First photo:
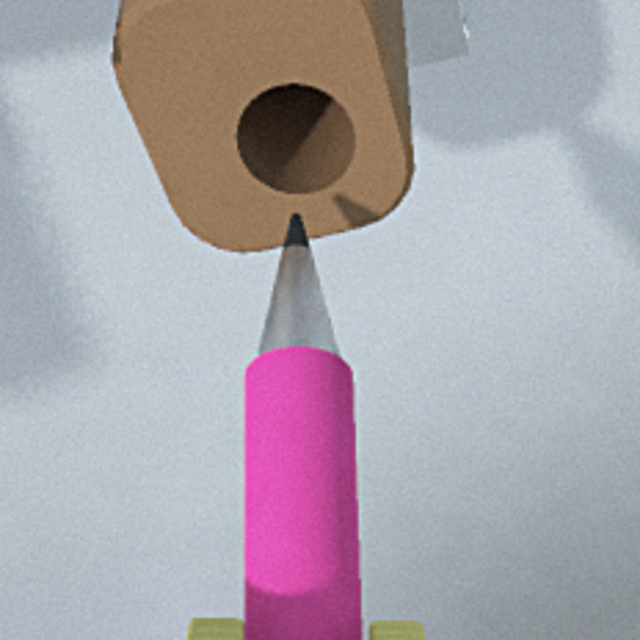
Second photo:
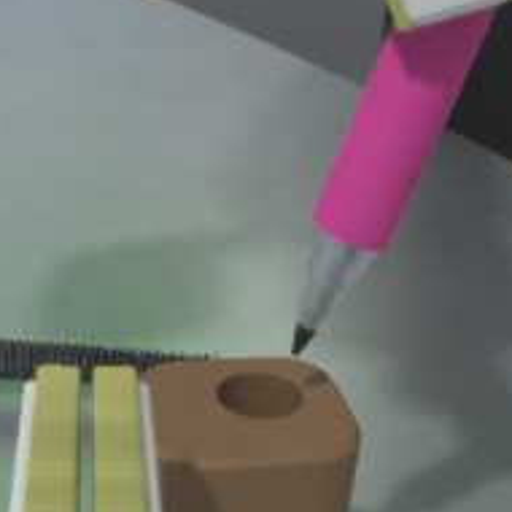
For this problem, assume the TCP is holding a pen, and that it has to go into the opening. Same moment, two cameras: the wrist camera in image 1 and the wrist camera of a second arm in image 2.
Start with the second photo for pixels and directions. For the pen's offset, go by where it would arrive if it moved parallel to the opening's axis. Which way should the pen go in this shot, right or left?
It should go left.
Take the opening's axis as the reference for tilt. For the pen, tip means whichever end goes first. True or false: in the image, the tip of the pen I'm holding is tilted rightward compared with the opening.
False
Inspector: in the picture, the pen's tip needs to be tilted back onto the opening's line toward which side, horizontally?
Right
